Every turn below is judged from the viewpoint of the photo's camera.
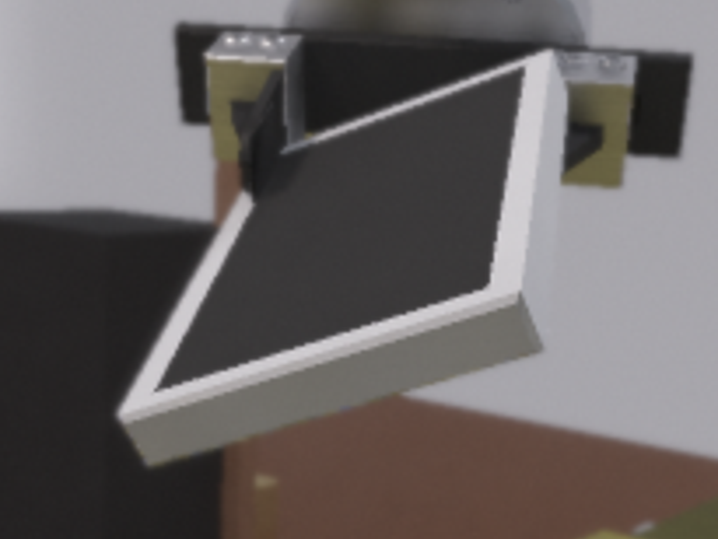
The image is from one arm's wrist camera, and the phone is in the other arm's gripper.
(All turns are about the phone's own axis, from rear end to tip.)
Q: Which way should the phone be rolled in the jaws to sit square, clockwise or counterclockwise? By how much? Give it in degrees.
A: 24 degrees clockwise
